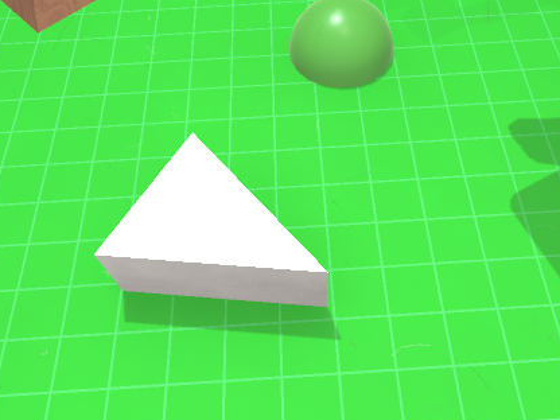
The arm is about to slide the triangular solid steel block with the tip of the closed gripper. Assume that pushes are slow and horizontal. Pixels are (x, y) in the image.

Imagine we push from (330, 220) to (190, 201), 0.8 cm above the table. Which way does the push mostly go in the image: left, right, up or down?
left

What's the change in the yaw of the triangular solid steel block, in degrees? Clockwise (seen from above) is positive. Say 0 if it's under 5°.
-22
